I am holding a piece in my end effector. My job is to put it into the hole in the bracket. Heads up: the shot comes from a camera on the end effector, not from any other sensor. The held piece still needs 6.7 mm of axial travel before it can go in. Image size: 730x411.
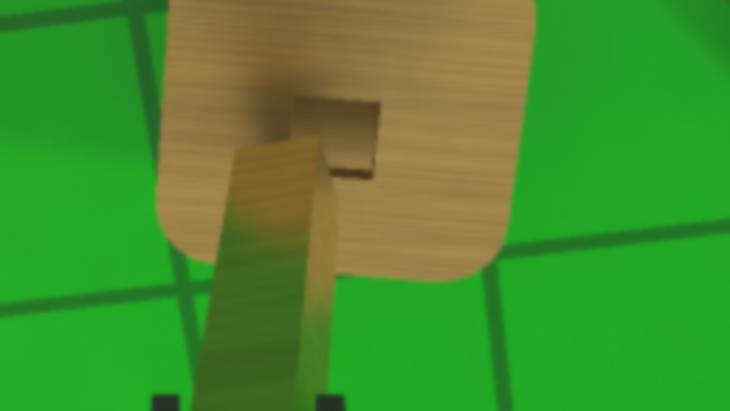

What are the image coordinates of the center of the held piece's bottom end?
[287, 177]
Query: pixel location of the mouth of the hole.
[333, 138]
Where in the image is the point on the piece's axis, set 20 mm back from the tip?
[272, 311]
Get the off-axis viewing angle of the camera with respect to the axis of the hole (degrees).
25.7
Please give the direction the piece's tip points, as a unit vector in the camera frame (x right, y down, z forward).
[0.09, -0.42, 0.90]
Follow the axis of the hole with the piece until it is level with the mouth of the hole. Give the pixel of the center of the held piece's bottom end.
[287, 147]
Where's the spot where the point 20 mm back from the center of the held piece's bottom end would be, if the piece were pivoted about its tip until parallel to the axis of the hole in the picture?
[288, 286]
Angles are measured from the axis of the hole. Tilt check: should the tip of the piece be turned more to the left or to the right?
left
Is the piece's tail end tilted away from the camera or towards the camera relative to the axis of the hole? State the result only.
Away
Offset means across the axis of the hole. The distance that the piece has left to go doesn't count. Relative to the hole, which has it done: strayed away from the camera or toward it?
away
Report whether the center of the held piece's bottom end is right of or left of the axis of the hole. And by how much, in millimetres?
4.7 mm left
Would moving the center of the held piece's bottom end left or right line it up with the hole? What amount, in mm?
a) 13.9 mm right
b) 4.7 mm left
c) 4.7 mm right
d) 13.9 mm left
c
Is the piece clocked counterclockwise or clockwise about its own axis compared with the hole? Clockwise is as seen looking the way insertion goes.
Counterclockwise
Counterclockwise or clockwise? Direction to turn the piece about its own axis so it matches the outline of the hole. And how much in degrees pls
18.9° clockwise
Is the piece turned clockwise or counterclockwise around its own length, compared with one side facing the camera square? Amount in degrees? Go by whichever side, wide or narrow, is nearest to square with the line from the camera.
19.9° counterclockwise
